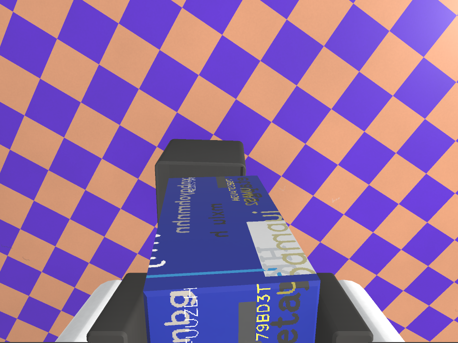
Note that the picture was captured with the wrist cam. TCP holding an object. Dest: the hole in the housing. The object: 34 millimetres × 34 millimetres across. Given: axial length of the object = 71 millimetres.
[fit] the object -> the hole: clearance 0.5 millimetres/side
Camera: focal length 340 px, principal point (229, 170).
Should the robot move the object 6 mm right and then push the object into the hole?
No. That move goes the wrong way. Tilt the object's tail end 5° left and 5° to the far side, pivoting on its tip. Shift the object 6 mm left. Then slide it straight in.
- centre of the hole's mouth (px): (200, 203)
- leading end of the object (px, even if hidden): (214, 216)
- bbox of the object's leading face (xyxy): [171, 176, 254, 254]
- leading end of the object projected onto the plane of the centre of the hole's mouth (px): (215, 205)
